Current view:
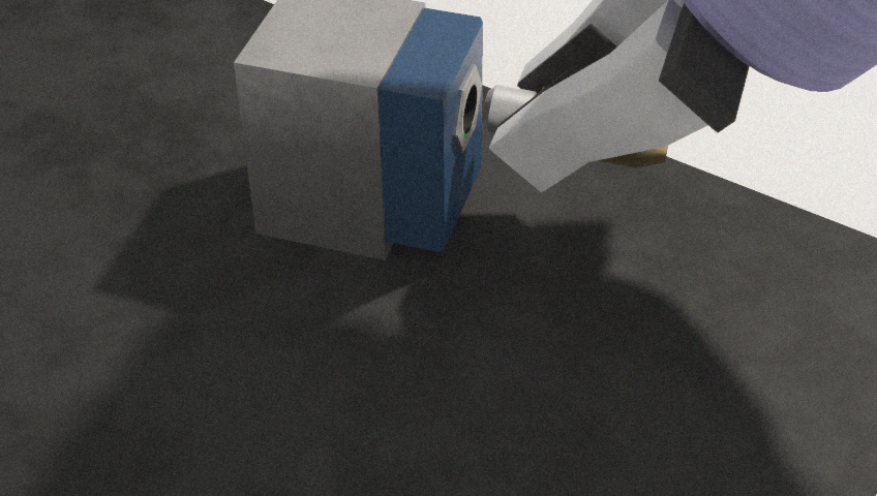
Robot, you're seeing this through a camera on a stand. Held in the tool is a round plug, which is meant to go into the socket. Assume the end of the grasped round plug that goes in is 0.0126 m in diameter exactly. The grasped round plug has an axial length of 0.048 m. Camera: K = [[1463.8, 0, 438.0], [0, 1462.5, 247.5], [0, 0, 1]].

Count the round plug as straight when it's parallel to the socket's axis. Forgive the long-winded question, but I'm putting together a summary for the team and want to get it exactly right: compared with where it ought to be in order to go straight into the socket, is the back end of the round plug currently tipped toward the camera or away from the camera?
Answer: Away
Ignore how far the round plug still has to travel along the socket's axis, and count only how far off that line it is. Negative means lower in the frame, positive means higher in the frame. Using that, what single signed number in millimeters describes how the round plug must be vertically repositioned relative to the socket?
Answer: -1.3 mm
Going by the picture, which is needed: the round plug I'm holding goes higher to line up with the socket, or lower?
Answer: lower
